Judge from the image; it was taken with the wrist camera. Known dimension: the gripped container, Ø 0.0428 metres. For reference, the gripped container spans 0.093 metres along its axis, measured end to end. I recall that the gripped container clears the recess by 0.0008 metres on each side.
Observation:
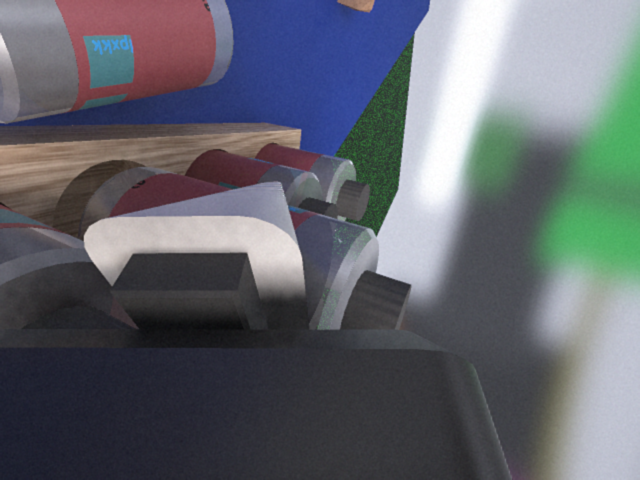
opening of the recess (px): (121, 220)
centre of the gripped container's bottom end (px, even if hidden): (140, 227)
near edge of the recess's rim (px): (60, 196)
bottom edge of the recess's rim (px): (94, 275)
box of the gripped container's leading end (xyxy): [80, 171, 183, 279]
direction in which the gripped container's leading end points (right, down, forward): [-0.90, -0.28, 0.34]
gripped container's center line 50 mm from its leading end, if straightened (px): (258, 271)
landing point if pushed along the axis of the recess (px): (115, 217)
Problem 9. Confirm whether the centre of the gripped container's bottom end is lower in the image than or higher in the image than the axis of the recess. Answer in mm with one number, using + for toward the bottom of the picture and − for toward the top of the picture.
0.0
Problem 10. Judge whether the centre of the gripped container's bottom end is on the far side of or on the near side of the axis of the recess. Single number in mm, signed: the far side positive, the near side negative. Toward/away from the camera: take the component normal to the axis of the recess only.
-2.7
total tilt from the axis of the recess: 0°
